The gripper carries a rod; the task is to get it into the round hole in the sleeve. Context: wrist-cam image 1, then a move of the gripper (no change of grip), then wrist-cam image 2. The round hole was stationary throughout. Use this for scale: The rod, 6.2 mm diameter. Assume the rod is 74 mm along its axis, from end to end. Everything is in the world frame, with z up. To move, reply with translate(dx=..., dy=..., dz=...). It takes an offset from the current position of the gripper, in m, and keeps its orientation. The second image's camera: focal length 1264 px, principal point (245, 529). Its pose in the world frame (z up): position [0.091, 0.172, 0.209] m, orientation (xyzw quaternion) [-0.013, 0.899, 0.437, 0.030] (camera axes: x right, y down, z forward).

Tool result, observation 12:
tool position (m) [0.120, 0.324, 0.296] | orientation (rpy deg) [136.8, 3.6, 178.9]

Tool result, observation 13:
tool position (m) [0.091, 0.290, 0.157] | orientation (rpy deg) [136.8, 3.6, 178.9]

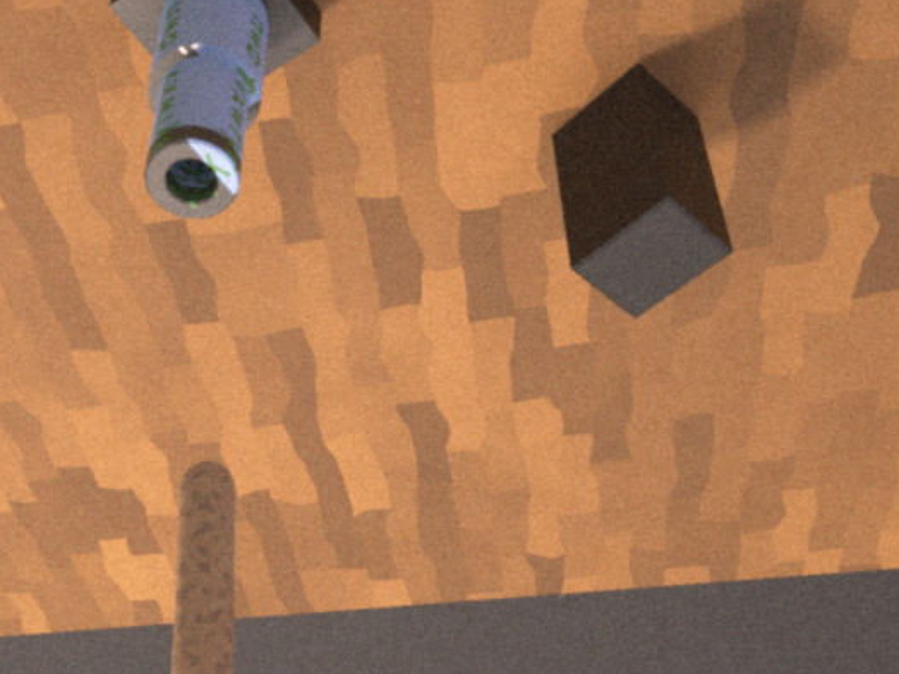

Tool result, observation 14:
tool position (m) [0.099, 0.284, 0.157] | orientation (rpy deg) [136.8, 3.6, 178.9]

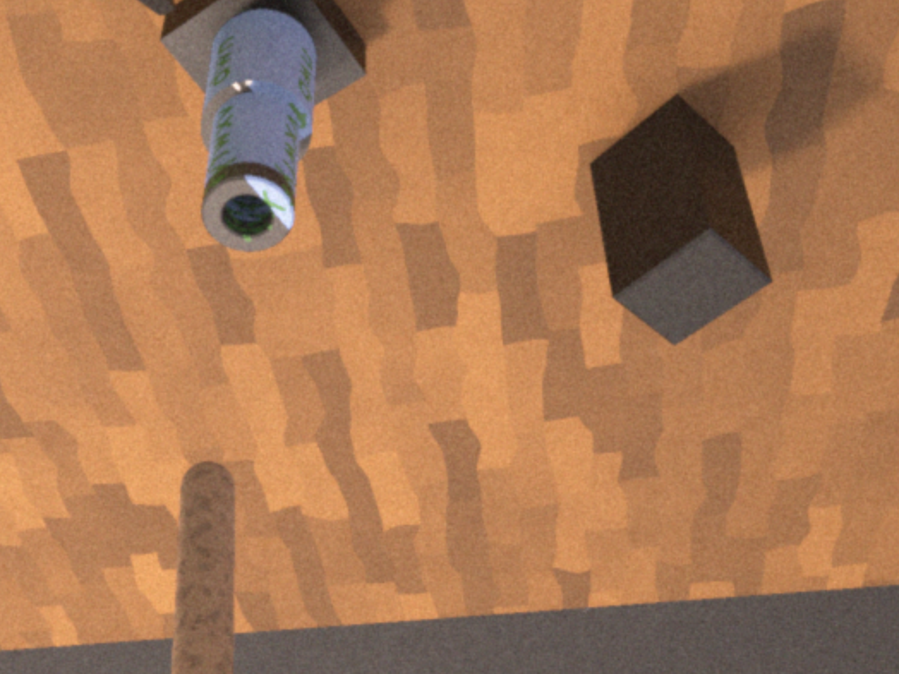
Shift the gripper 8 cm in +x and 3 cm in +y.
translate(dx=0.080, dy=0.030, dz=0.000)
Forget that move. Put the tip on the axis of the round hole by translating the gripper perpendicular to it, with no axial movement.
translate(dx=0.000, dy=0.013, dz=0.000)
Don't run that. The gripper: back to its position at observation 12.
translate(dx=0.021, dy=0.040, dz=0.139)
